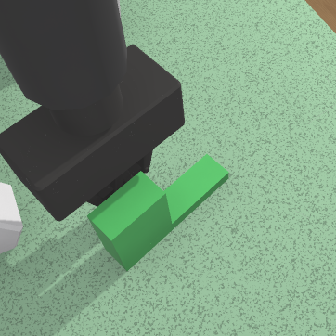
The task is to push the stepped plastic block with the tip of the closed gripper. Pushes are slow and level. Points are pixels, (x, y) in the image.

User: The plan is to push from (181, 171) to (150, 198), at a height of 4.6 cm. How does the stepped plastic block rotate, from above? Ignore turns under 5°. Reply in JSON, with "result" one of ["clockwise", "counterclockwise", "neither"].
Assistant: {"result": "neither"}
